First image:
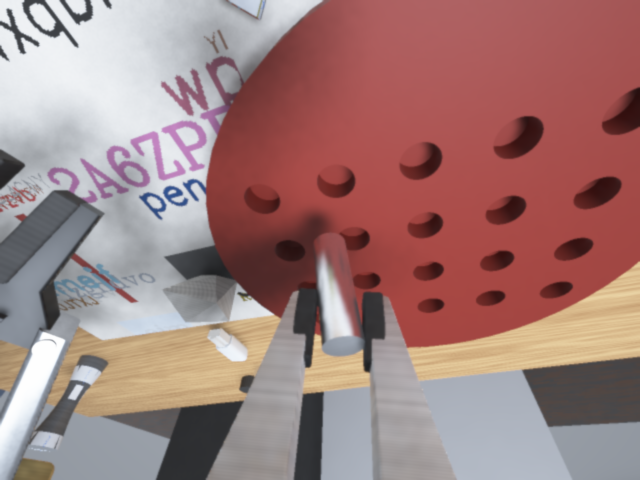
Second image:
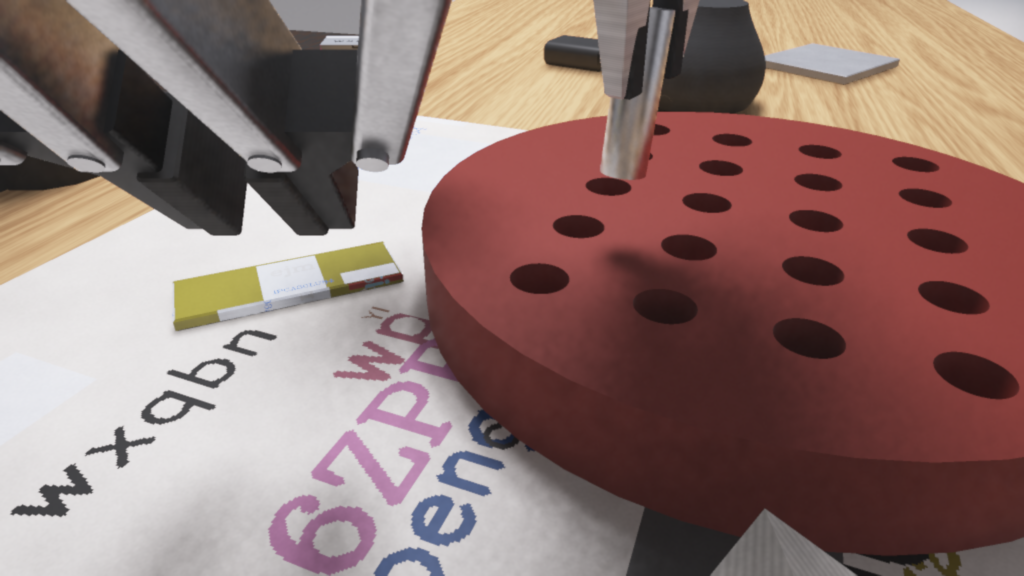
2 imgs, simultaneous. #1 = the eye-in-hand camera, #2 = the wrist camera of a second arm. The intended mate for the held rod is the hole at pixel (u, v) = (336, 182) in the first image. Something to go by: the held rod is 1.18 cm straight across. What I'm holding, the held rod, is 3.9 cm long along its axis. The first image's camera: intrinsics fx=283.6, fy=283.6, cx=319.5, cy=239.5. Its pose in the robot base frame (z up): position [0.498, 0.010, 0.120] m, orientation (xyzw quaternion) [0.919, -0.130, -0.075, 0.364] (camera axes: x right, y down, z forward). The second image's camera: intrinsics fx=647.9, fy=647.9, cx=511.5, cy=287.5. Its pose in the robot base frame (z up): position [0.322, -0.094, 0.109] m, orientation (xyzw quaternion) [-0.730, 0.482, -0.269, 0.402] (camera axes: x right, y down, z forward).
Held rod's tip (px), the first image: (329, 244)
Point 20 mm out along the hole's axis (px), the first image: (335, 214)
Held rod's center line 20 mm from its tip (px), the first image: (335, 289)
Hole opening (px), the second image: (578, 226)
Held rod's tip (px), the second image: (622, 172)
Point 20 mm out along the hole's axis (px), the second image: (583, 159)
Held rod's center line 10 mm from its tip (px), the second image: (629, 133)
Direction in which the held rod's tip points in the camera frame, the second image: [-0.08, 0.89, 0.45]
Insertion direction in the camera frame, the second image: [-0.01, 0.85, 0.53]
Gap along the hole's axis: 20.5 mm
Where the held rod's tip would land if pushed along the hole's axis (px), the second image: (615, 243)
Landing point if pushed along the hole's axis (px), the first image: (330, 210)
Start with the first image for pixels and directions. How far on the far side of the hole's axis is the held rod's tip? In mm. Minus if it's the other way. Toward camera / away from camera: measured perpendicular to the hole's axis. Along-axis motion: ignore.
13.7
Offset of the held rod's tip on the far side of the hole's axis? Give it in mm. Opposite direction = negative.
13.7
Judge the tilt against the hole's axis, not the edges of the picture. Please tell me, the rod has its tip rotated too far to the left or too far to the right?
Too far to the left.
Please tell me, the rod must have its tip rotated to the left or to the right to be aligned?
To the right.
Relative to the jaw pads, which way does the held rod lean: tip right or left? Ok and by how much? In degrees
9 degrees left
